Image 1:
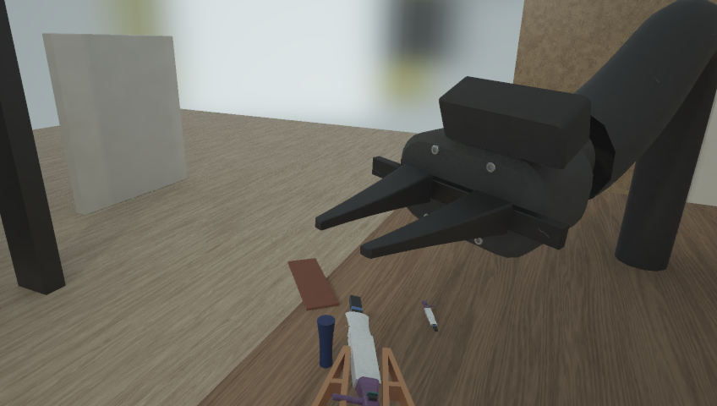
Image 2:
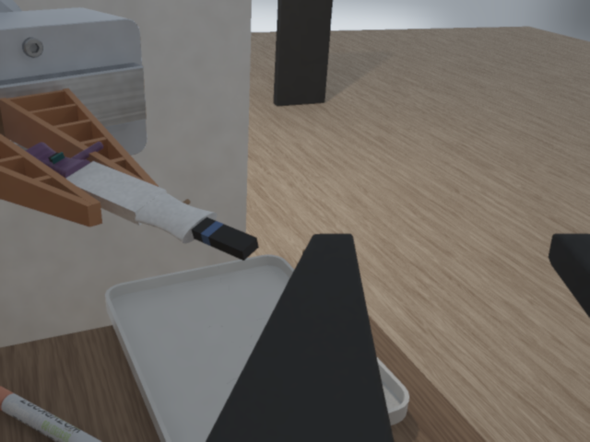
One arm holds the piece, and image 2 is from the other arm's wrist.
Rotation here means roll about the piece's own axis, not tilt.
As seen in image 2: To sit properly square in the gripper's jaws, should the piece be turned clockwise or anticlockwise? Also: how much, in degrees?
clockwise, 15 deg

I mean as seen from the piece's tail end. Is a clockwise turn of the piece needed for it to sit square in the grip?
no

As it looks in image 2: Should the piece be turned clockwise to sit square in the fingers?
yes
